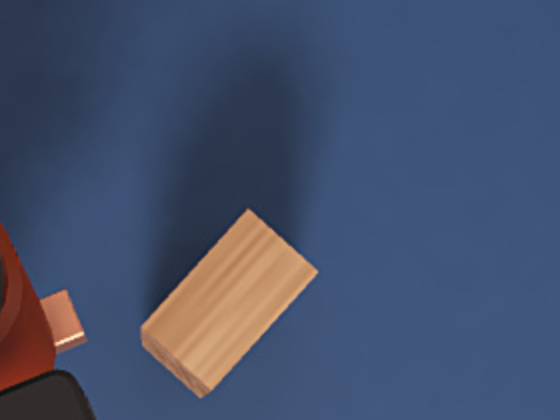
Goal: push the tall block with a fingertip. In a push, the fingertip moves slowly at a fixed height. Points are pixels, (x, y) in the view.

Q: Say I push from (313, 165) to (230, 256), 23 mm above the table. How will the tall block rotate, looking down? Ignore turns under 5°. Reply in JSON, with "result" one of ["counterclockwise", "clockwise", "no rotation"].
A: {"result": "counterclockwise"}
